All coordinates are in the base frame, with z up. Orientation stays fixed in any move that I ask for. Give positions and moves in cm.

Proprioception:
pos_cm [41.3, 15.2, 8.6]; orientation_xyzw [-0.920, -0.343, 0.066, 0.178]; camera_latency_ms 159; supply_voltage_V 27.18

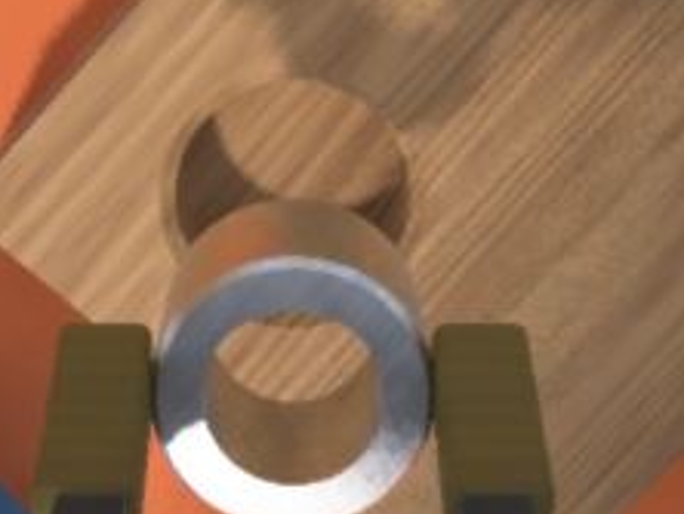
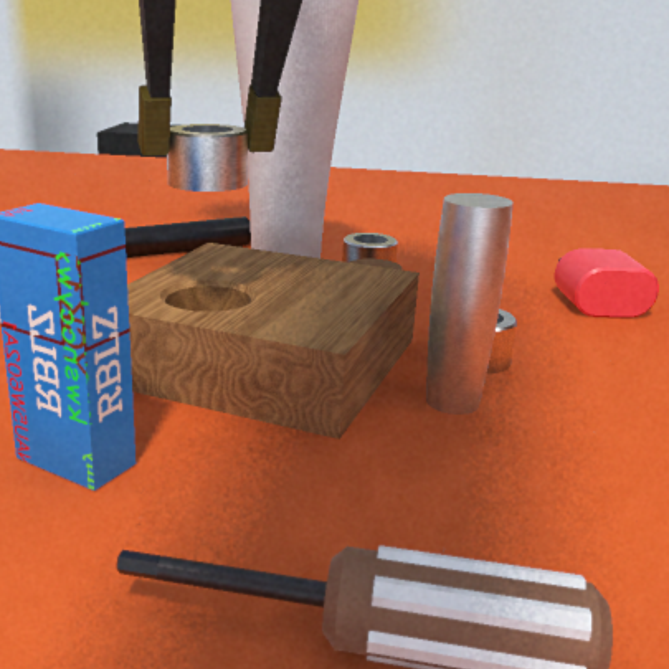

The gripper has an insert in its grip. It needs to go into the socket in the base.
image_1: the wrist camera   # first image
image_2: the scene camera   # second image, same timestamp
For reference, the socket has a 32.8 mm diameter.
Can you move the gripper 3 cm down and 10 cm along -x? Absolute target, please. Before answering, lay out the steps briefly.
Now at [41.3, 15.2, 8.6]
Move by [-10.0, 0.0, -3.0]
x: 41.3 - 10.0 = 31.3
y: 15.2 + 0.0 = 15.2
z: 8.6 - 3.0 = 5.6
Answer: [31.3, 15.2, 5.6]
